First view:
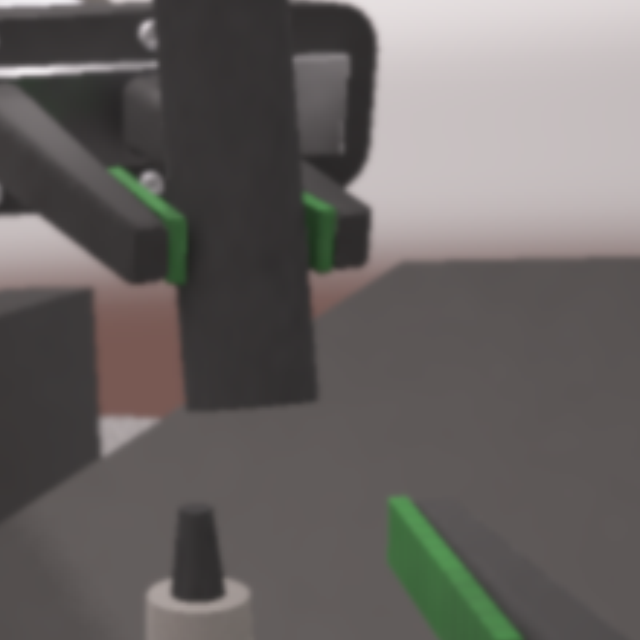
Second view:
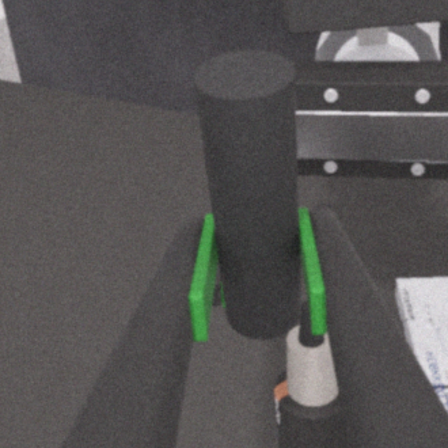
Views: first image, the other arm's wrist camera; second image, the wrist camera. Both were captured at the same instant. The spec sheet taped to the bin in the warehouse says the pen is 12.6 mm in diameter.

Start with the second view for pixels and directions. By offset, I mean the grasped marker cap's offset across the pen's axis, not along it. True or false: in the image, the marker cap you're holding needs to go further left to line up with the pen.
False
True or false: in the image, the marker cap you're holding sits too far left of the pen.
True
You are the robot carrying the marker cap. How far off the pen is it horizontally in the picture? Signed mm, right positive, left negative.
-10.0 mm
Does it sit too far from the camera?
No.
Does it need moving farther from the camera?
Yes.
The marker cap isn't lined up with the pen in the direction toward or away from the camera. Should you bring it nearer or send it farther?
Farther
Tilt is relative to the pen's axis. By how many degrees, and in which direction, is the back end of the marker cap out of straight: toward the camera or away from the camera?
11°, toward the camera
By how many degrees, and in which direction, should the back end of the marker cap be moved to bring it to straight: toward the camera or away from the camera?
11°, away from the camera
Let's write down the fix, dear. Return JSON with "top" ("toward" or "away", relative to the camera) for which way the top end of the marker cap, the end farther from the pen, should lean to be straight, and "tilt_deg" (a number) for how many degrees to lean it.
{"top": "away", "tilt_deg": 11}
